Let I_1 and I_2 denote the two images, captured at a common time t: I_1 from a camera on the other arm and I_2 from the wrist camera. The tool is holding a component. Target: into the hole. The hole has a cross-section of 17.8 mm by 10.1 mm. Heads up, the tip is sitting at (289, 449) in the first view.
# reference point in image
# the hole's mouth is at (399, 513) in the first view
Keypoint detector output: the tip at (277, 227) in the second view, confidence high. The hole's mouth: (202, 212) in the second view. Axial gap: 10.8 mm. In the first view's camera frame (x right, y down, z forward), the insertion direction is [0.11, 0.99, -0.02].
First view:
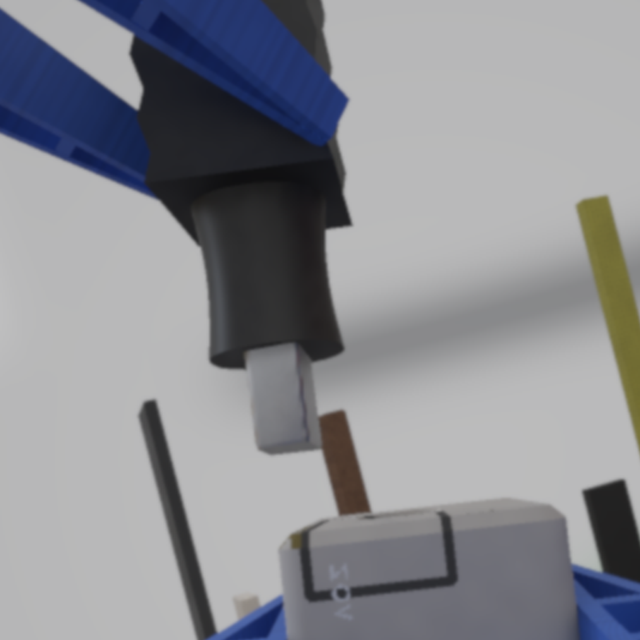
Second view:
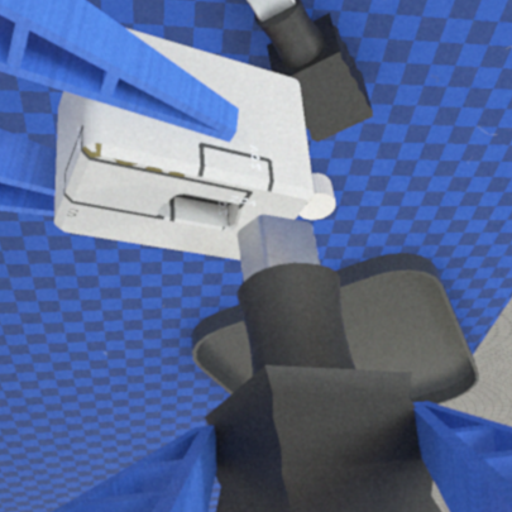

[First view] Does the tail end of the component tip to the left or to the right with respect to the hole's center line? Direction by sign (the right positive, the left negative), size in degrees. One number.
-1

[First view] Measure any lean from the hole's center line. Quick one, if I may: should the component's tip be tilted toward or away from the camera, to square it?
Away

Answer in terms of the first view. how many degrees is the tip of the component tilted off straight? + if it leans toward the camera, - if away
+3°

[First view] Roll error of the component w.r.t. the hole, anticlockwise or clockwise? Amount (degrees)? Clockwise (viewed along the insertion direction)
Clockwise, 2°

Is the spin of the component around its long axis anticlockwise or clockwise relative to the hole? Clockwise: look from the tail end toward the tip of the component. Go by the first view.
Clockwise

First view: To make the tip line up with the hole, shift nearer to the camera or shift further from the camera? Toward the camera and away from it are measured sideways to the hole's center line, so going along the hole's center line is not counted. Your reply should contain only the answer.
Nearer
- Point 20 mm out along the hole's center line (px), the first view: (383, 368)
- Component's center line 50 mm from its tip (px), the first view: (248, 120)
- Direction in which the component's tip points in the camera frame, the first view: [0.13, 0.99, -0.07]
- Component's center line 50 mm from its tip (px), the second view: (319, 465)
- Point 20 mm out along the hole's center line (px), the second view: (206, 293)
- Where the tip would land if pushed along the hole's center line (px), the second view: (273, 183)
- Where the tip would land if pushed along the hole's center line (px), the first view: (297, 522)
